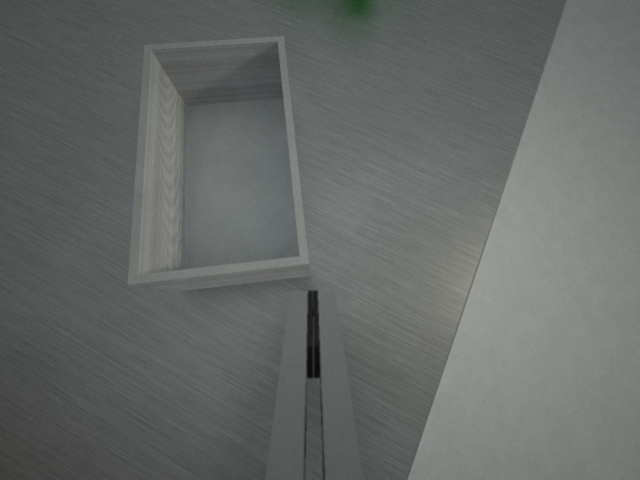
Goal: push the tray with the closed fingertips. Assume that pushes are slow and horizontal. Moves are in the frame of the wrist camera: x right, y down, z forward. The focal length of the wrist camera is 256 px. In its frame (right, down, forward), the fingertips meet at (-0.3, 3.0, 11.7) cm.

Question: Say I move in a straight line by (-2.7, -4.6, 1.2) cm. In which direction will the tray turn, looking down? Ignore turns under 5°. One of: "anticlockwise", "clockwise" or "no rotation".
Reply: no rotation

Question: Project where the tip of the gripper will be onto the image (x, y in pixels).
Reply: (259, 207)

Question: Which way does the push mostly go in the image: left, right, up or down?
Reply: up

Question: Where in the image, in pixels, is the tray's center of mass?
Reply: (233, 170)

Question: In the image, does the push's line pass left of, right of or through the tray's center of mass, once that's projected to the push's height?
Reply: Through it
